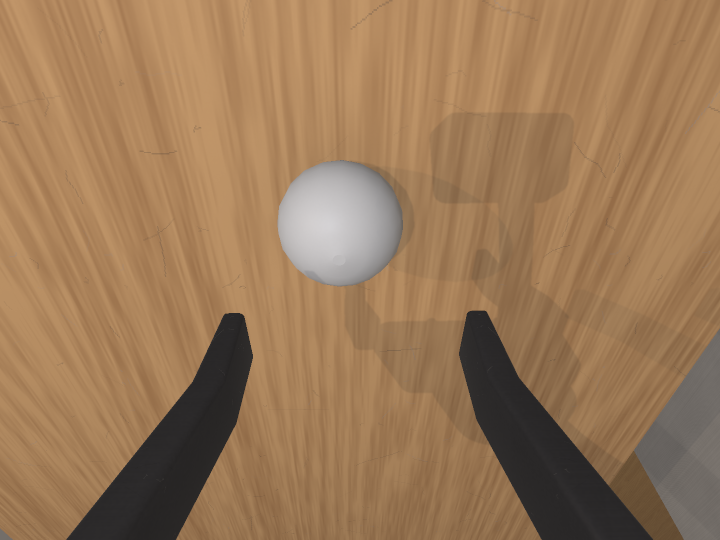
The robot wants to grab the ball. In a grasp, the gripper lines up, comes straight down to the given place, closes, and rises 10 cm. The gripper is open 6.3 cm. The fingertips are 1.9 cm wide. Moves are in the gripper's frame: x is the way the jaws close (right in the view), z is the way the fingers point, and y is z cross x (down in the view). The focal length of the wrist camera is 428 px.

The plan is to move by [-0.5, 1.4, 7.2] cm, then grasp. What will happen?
It's held firmly, and lifts cleanly.

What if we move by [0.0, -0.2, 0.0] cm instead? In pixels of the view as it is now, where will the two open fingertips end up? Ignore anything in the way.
[247, 331] and [463, 329]

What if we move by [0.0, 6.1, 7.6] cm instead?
[295, 315] and [416, 313]
